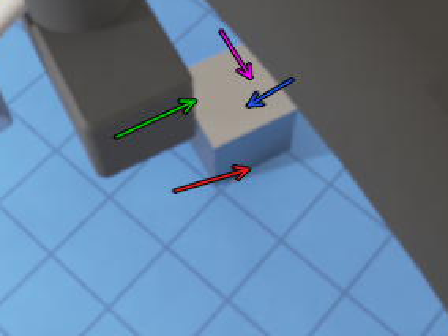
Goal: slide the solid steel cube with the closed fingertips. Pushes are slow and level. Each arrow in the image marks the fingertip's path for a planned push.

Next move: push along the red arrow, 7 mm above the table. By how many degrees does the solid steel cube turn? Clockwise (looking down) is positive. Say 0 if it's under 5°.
-20
